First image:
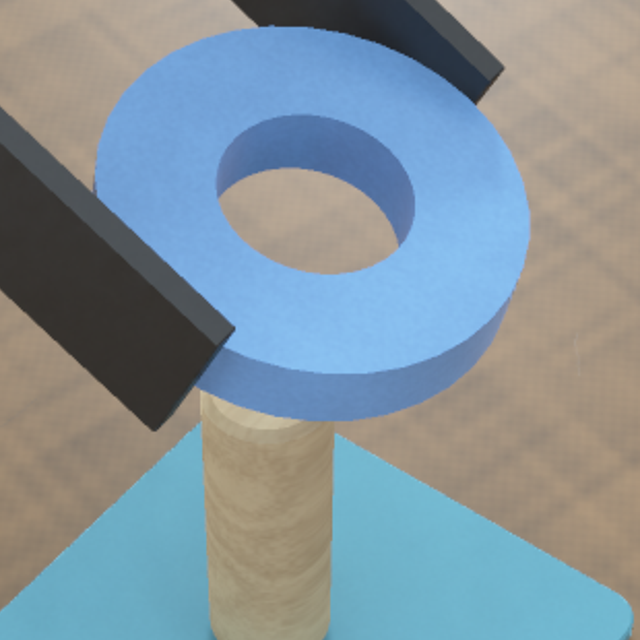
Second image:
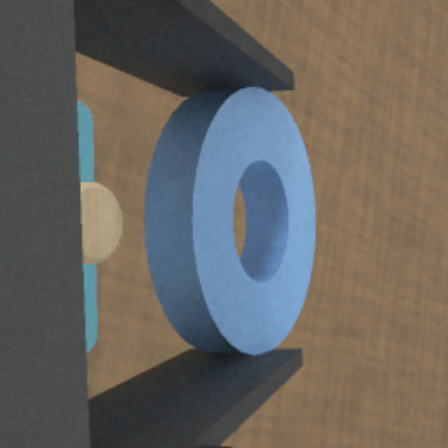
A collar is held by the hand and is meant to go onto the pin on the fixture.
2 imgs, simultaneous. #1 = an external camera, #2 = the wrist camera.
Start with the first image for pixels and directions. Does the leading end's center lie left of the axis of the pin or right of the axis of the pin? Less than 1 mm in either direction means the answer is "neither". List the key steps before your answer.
Leading end at (303, 245), pin at (267, 386)
Gap along the axis ≈ 27.4 mm
Pushed straight on, it lands at (302, 409)
Its miss has a component of 34.6 px right
Scale that way ≈ 8.23 px/mm
Offset = 34.6 / 8.23 = 4.2 mm
So: Right
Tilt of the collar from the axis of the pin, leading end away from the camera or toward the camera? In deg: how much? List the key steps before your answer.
Leading end at (303, 245)
10 mm back along its center line: (317, 188)
If it were straight, that would be at (303, 178)
The difference has a component of 8.3 px toward the camera
At about 6.33 px/mm, that's 8.3 / 6.33 = 1.3 mm
Its back end leans asin(1.3 / 10) = 7° that way, so its leading end points away from the camera
So: Away, 7°
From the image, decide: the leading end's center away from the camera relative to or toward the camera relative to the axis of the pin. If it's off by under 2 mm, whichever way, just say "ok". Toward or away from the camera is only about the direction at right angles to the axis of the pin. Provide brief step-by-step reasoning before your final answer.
The first image: leading end at (303, 245), pin at (267, 386)
The second image: leading end at (217, 221), pin at (96, 222)
Let g be the gap along the axis, d the offset away from the first image's camera, and s the offset to the right in the first image
s ≈ 4.2 mm
In the first image it looks 15.7 mm out along the axis: 0.68 g + 0.74 d - 0.01 s = 15.7
In the second image it looks 22.0 mm out along the axis: 0.65 g - 0.44 d + 0.62 s = 22.0
Solving: g = 27.3 mm, d = -3.8 mm
So: Toward
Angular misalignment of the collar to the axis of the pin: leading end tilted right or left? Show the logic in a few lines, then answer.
Leading end at (303, 245)
10 mm back along its center line: (317, 188)
If it were straight, that would be at (303, 178)
The difference has a component of 13.8 px right
At about 9.21 px/mm, that's 13.8 / 9.21 = 1.5 mm
Its back end leans asin(1.5 / 10) = 9° that way, so its leading end points left
So: Left
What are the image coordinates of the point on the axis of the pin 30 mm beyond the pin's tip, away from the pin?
(265, 204)
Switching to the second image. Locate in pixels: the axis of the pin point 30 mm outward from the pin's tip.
(208, 219)
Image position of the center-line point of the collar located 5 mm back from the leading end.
(241, 221)
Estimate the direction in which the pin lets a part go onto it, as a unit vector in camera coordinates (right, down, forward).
[-0.78, 0.01, 0.62]
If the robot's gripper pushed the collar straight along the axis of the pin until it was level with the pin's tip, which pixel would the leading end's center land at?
(117, 224)
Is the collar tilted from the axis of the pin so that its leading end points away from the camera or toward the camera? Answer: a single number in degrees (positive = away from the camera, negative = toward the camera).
-11
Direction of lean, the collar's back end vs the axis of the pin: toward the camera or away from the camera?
Away
